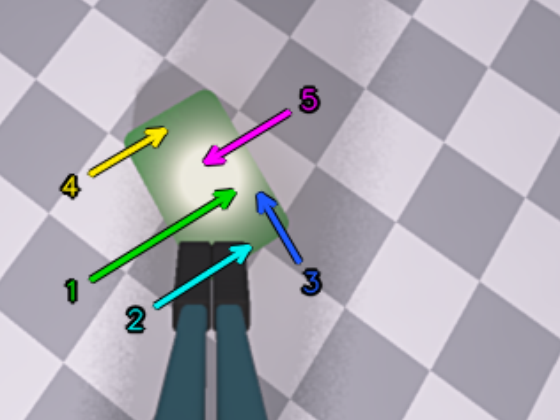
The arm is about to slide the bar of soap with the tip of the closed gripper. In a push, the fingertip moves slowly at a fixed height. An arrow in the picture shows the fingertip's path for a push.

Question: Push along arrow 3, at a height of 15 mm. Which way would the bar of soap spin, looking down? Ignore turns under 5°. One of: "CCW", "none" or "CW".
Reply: CCW
